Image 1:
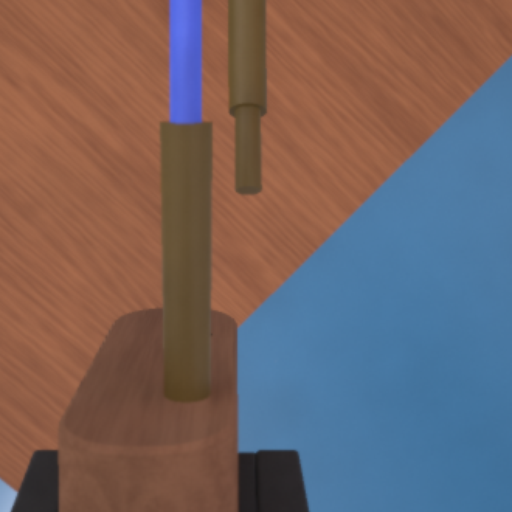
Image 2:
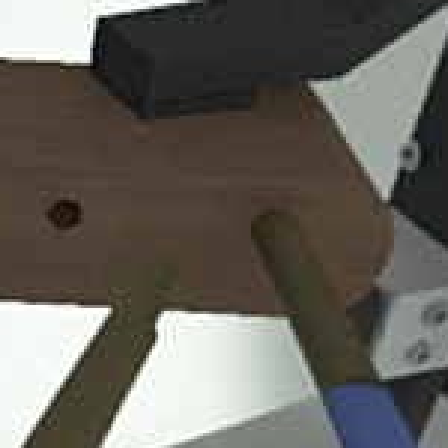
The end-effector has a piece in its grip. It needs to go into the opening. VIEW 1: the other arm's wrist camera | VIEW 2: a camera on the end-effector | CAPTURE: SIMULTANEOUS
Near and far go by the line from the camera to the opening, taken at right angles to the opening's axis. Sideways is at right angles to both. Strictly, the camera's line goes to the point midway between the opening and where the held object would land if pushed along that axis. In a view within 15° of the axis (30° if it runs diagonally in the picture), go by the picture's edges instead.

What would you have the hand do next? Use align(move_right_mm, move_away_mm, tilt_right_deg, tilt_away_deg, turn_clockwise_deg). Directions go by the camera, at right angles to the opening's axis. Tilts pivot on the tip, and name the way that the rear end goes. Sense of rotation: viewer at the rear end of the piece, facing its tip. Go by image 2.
align(-9.1, 4.4, 24, 11, 0)
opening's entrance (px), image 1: (197, 334)
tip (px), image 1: (248, 190)
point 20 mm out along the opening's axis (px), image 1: (196, 201)
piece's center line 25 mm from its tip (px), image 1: (247, 36)
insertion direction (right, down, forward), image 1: [0.00, 1.00, 0.07]
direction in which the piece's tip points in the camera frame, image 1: [0.00, 0.92, -0.39]
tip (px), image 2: (166, 270)
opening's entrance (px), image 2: (64, 215)
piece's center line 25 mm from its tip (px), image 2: (87, 403)
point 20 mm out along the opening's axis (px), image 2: (86, 311)
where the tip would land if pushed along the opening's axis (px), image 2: (131, 163)
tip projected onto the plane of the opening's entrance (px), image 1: (248, 347)
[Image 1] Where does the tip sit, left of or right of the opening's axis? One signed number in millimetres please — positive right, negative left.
+7.5
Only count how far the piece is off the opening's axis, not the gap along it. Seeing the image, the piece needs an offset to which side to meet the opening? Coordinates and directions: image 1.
The left
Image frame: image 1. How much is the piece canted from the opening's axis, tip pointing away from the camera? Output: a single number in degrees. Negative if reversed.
-27
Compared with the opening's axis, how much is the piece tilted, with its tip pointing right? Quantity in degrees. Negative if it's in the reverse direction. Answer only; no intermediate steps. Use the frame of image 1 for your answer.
0
